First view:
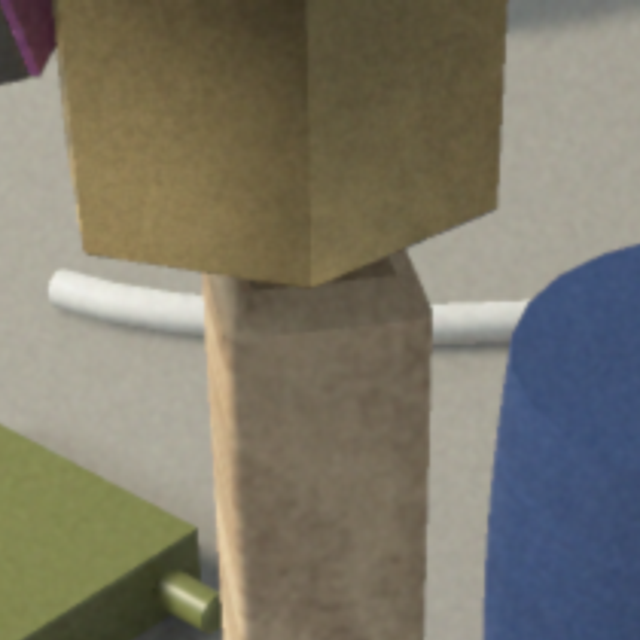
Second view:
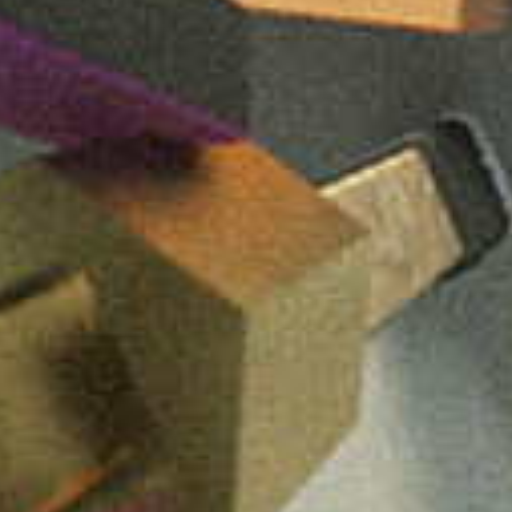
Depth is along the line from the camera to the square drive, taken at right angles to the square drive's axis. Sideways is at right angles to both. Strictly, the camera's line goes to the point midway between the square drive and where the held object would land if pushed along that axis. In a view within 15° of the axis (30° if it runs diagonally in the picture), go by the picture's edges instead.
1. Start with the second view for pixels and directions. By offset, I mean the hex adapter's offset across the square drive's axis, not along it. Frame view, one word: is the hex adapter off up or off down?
up
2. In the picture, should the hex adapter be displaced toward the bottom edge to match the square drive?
Yes
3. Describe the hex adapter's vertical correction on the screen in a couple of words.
Move it down
